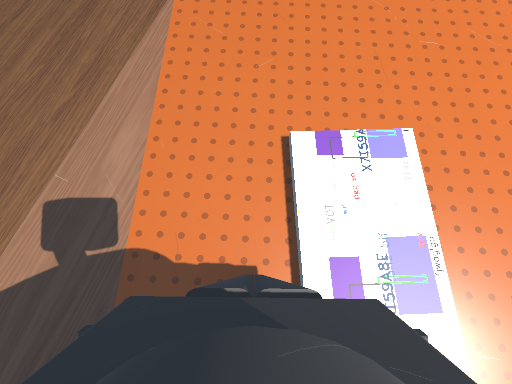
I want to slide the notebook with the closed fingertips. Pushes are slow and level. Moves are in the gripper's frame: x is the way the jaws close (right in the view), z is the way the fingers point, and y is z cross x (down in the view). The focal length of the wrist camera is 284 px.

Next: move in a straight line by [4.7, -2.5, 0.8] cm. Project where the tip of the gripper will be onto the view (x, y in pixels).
[331, 243]

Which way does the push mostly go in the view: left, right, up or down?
right

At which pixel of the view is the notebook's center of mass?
[363, 225]

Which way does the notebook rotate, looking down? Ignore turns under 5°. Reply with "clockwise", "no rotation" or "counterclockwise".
no rotation
